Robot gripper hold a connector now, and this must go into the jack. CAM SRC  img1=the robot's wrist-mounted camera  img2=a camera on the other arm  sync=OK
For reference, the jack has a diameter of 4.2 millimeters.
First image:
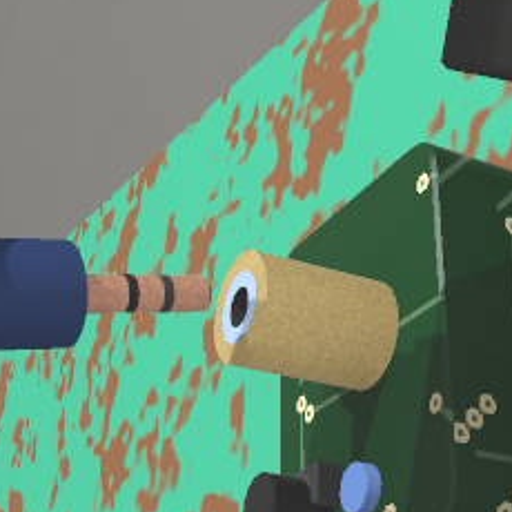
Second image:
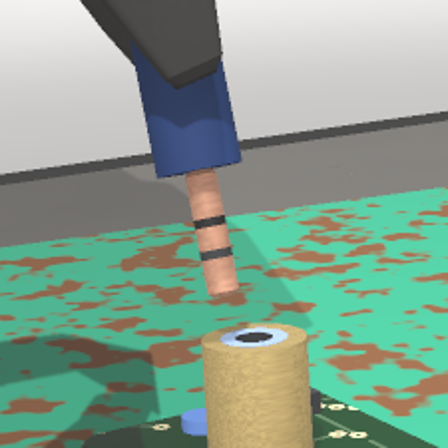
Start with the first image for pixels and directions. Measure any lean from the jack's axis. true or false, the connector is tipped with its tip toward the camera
false

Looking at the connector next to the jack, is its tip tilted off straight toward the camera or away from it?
Its tip is tilted off away from the camera.

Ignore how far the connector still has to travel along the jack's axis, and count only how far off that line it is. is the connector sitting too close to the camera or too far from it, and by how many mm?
too close to the camera, 3.0 mm

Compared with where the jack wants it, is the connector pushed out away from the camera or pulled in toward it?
Pulled in

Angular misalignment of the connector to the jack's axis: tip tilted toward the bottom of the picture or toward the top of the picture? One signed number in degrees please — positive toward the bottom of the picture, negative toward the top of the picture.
-11

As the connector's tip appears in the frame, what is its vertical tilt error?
Tip tilted up
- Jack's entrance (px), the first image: (239, 307)
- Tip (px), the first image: (205, 293)
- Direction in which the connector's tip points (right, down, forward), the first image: [0.80, -0.02, 0.61]
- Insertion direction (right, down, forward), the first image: [0.84, 0.19, 0.50]
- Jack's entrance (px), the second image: (254, 337)
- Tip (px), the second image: (224, 296)
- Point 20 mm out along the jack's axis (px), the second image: (243, 158)
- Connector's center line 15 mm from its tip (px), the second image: (197, 161)
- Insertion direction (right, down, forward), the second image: [0.06, 0.99, 0.13]
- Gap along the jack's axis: 5.0 mm
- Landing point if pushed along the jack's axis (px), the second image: (227, 340)
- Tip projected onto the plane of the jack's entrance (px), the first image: (252, 304)
